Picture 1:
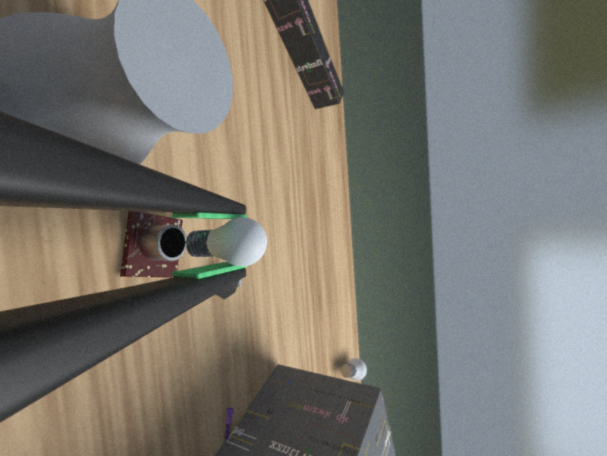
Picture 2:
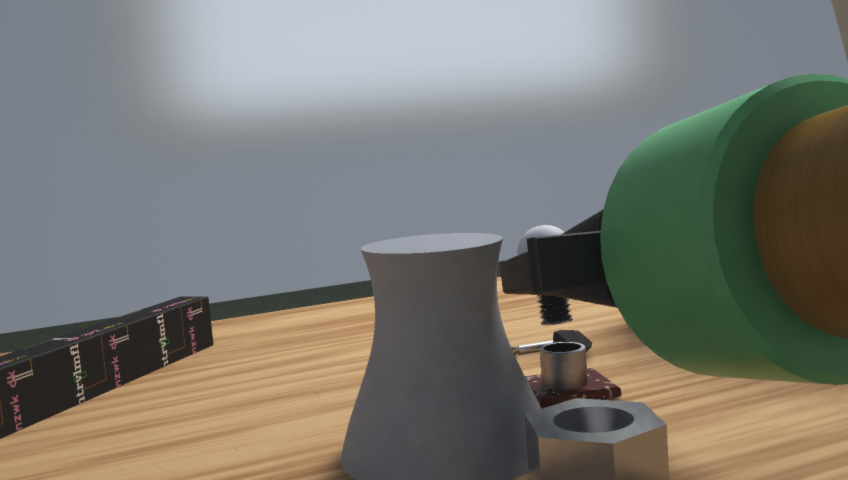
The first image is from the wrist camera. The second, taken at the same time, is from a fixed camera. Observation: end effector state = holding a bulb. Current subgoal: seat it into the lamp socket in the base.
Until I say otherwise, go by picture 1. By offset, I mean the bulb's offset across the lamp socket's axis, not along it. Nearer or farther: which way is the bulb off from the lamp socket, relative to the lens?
Farther
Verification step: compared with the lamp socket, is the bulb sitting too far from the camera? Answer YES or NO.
YES
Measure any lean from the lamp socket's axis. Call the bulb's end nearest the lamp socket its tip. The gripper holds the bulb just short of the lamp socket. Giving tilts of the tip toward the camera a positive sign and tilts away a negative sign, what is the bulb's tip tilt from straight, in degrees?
+9°
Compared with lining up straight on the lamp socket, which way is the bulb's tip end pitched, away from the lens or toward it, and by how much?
Toward the lens, 9°
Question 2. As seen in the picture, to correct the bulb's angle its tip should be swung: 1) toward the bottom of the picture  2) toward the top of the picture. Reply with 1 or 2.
2
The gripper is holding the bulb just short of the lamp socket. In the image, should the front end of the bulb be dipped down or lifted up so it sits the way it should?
up
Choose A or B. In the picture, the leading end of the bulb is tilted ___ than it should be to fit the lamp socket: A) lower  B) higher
A
